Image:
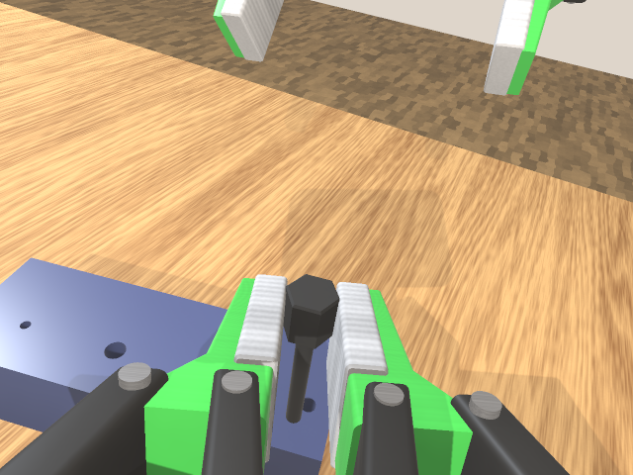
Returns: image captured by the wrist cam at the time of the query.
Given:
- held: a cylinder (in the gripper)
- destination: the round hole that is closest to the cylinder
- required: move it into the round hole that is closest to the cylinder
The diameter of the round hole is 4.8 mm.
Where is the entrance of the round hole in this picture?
x=308, y=404
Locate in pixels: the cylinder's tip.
x=293, y=417
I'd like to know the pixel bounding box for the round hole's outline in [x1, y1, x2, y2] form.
[300, 397, 316, 411]
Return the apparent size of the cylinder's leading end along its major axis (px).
11 px
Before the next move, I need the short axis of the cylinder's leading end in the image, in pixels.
10 px
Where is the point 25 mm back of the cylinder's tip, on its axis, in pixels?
x=301, y=364
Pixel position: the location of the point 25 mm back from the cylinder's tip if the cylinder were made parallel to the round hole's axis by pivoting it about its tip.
x=301, y=364
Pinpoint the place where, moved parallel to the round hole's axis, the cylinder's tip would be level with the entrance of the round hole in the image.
x=291, y=428
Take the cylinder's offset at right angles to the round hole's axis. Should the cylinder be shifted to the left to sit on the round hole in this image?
No
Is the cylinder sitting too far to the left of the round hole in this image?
Yes
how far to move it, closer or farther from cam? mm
farther, 8.6 mm
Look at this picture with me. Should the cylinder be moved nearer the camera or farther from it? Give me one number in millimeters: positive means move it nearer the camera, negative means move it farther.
-8.6 mm
